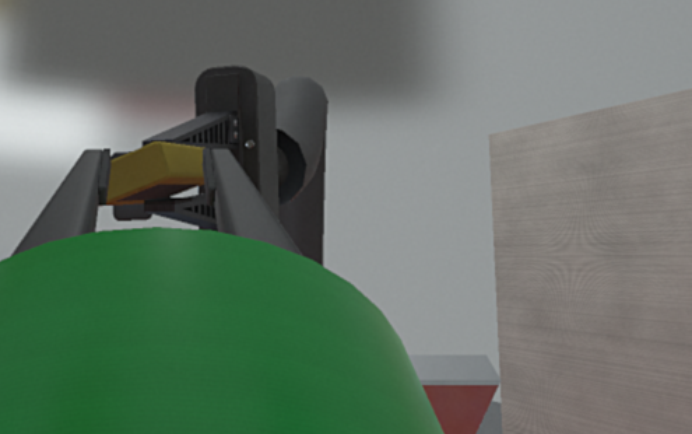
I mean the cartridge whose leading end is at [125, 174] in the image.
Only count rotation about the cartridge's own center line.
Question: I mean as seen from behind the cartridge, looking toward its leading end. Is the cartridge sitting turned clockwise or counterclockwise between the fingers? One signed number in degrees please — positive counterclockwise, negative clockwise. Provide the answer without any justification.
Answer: -19

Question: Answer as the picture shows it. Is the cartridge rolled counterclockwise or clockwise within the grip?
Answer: Counterclockwise

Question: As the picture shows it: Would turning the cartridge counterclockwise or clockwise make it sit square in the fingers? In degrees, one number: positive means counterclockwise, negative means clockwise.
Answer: -19

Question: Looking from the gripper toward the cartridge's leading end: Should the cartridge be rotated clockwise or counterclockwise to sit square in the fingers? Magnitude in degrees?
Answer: 19° counterclockwise
